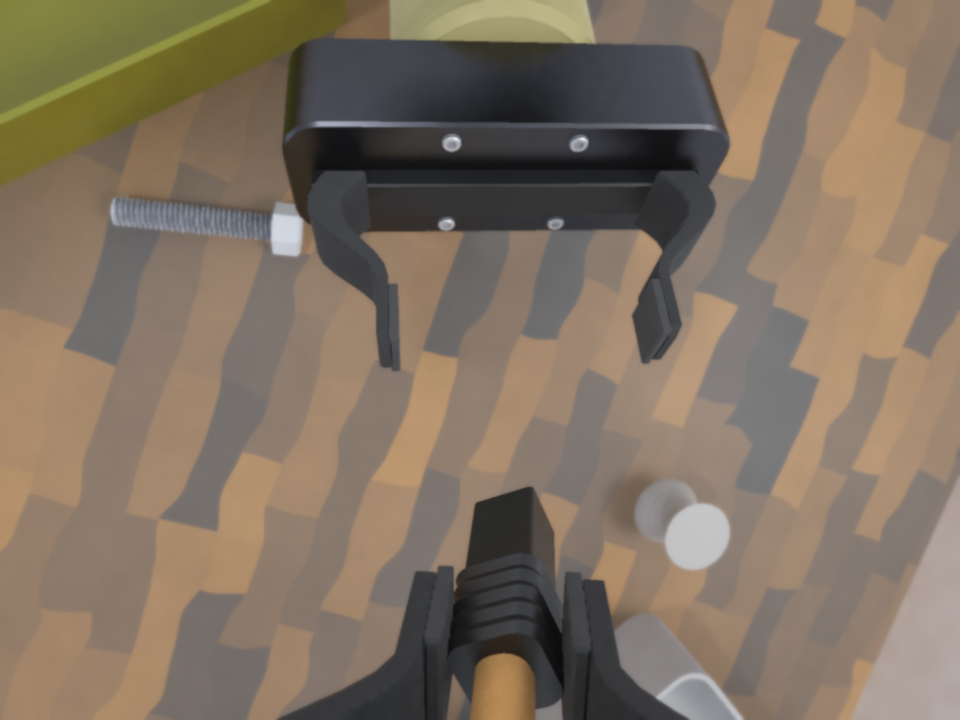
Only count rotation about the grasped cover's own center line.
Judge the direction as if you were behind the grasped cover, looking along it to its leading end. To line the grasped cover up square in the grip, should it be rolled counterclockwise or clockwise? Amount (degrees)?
23.6° clockwise

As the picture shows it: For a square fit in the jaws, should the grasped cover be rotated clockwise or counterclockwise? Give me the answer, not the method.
Clockwise

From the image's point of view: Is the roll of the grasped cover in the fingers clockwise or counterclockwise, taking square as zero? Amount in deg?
23.6° counterclockwise

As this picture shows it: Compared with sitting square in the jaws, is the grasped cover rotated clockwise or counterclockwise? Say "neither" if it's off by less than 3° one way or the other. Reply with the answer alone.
Counterclockwise
